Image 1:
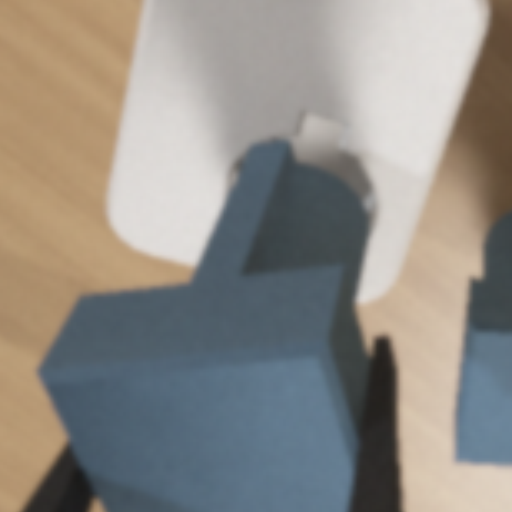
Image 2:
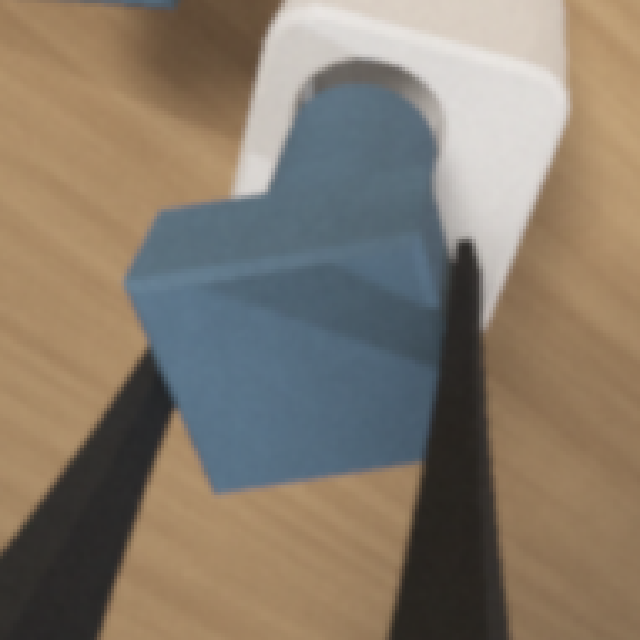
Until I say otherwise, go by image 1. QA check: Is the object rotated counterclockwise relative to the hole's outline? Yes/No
Yes
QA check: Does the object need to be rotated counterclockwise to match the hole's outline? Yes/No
No
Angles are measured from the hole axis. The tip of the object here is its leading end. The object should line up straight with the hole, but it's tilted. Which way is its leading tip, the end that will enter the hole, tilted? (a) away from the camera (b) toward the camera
b
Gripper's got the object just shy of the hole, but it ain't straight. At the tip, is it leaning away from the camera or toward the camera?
Toward
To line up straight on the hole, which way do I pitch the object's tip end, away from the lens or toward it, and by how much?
Away from the lens, 3°
